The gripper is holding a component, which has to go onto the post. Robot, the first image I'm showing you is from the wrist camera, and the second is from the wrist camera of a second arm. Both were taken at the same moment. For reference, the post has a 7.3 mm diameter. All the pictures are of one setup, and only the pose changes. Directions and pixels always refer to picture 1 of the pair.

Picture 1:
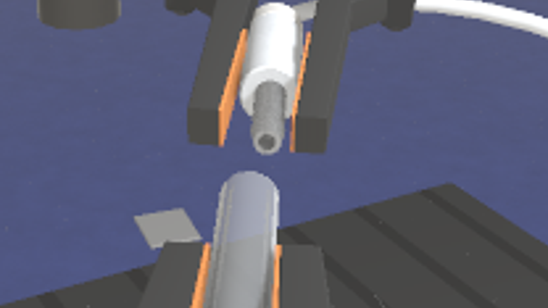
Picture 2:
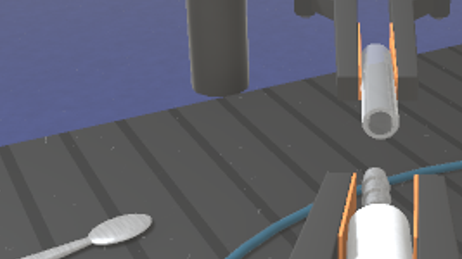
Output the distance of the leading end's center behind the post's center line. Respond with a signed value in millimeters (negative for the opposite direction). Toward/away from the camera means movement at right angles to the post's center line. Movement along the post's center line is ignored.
-2
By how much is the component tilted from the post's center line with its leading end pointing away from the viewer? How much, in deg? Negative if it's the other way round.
2
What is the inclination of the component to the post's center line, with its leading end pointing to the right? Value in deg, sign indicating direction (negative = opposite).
0
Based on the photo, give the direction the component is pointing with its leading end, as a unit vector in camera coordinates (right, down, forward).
[0.00, -0.36, 0.93]
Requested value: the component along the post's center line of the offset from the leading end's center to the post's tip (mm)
27

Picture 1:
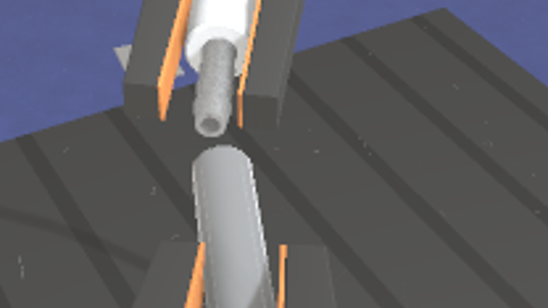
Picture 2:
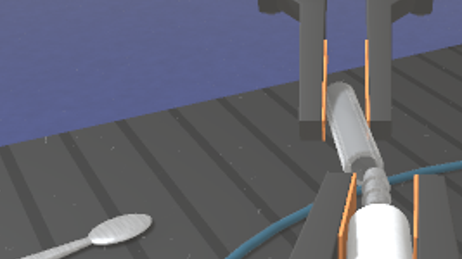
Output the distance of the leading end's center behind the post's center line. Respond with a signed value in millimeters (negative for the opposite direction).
2
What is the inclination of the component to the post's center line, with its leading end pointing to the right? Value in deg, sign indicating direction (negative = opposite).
-9
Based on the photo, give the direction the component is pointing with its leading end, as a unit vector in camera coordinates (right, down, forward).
[-0.15, -0.58, 0.80]
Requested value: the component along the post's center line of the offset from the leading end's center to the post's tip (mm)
9

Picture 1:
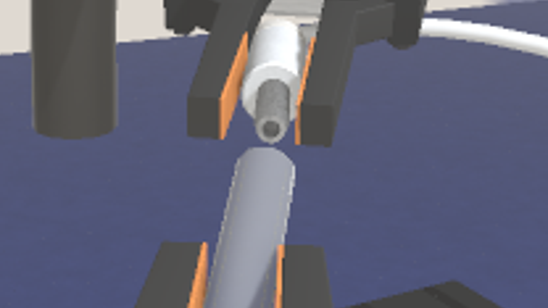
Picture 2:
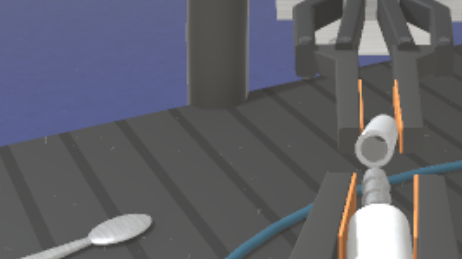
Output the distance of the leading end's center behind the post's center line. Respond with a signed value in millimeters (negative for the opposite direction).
1
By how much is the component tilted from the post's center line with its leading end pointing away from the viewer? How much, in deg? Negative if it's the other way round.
-20
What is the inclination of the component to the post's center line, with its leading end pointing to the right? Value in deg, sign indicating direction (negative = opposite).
4
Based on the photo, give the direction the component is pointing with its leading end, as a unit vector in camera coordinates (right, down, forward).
[0.10, -0.58, 0.81]
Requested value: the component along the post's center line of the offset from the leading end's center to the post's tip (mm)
19
